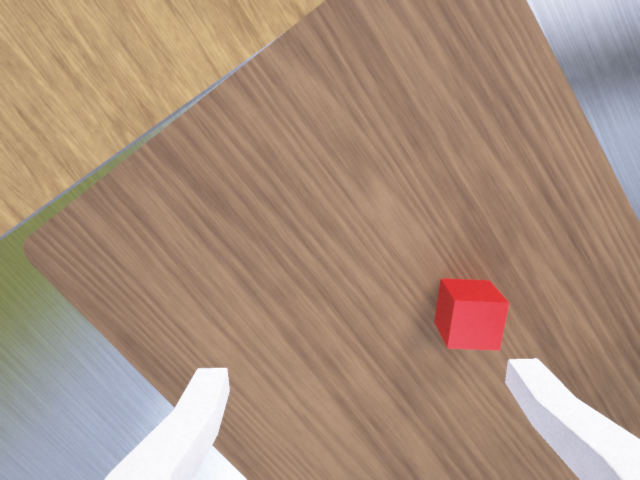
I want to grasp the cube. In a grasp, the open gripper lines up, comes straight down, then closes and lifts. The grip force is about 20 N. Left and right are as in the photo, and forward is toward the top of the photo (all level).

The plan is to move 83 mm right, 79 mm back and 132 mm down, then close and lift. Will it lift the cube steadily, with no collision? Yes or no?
No

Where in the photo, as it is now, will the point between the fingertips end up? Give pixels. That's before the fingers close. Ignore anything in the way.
[468, 356]

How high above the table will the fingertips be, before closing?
22 mm
